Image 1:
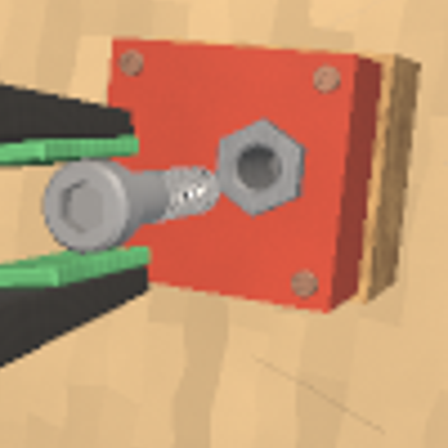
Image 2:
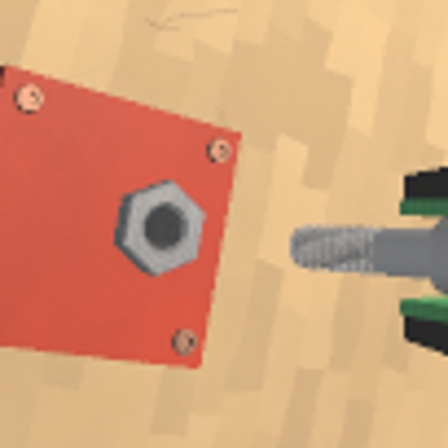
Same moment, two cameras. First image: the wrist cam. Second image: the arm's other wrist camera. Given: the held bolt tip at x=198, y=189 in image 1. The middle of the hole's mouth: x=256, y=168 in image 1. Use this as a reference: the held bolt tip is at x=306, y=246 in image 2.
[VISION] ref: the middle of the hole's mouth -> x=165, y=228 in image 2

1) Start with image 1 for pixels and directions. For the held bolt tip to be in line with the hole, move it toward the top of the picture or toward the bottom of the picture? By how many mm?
2.6 mm up
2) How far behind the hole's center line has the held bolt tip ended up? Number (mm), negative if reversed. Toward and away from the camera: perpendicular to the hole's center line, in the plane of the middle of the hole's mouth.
-3.6
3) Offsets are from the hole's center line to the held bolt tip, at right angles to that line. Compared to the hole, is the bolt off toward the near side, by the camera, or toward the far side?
Toward the near side, 3.6 mm.
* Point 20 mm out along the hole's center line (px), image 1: x=224, y=171
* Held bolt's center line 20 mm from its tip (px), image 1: x=152, y=196
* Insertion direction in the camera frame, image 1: [0.41, -0.04, 0.91]
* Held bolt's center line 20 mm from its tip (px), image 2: x=378, y=251
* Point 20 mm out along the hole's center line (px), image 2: x=215, y=230
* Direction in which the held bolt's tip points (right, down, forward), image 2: [-0.63, 0.00, 0.77]
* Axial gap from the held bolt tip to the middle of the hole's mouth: 44.8 mm
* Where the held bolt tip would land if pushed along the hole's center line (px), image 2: x=181, y=239
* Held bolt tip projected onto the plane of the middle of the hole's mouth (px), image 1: x=274, y=178
